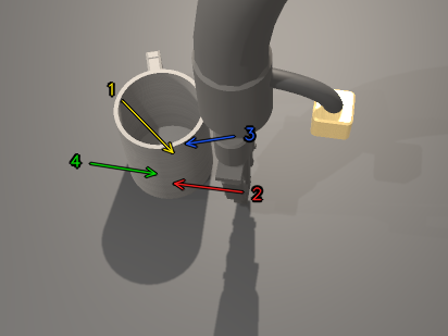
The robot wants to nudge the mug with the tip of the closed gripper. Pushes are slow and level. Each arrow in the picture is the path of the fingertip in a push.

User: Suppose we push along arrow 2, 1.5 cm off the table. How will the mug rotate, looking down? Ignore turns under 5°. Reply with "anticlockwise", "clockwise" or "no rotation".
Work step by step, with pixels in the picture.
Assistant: The push goes from (242, 192) to (174, 183).
In the picture, it goes mostly left.
The center of mass is at (165, 133). Projected to the push's height, it's at (168, 147).
The push's line passes below the center of mass.
Pushing left, below the center of mass, turns it clockwise.
Answer: clockwise
